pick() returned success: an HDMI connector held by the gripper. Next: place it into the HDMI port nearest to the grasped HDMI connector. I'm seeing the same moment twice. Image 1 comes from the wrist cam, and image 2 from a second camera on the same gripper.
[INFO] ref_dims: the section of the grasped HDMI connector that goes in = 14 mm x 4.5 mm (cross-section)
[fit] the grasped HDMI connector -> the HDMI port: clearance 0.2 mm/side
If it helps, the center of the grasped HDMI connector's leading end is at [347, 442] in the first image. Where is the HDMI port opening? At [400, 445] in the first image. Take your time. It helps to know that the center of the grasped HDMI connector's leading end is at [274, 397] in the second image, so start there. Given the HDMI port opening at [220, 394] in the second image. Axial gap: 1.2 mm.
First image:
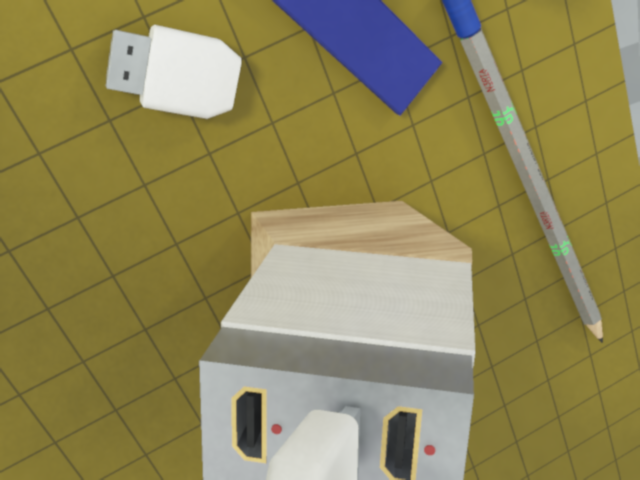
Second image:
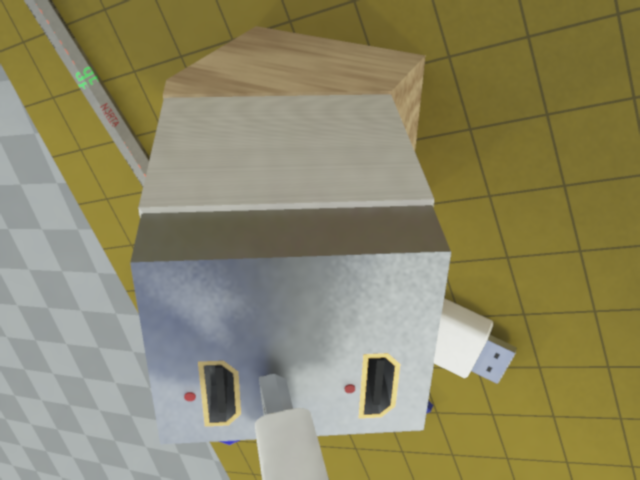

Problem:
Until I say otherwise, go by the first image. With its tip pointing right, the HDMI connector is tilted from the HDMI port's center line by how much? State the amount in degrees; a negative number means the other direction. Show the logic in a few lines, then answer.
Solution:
Tip at [347, 442]
10 mm back along its center line: [330, 469]
If it were straight, that would be at [339, 478]
The difference has a component of 10.1 px left
At about 6.05 px/mm, that's 10.1 / 6.05 = 1.7 mm
Its back end leans asin(1.7 / 10) = 10° that way, so its tip points right
=> 10
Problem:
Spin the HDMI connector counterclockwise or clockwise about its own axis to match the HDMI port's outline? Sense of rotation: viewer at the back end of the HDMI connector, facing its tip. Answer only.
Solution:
Clockwise
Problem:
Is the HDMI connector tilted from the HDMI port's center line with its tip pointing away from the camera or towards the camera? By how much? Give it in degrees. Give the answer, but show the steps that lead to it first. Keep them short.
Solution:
Tip at [347, 442]
10 mm back along its center line: [330, 469]
If it were straight, that would be at [339, 478]
The difference has a component of 6.4 px towards the camera
At about 4.91 px/mm, that's 6.4 / 4.91 = 1.3 mm
Its back end leans asin(1.3 / 10) = 7° that way, so its tip points away from the camera
=> 7° away
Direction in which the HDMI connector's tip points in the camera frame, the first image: [0.32, -0.18, 0.93]
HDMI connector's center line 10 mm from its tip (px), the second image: [285, 447]
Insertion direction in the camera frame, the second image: [-0.08, -0.57, 0.82]
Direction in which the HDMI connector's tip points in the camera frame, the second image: [-0.23, -0.67, 0.70]
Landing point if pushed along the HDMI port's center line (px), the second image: [274, 391]
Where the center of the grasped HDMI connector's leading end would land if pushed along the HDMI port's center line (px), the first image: [348, 438]
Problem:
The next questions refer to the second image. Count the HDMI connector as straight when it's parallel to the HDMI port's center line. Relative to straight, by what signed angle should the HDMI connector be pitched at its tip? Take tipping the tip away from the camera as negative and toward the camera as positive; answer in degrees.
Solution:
-8°
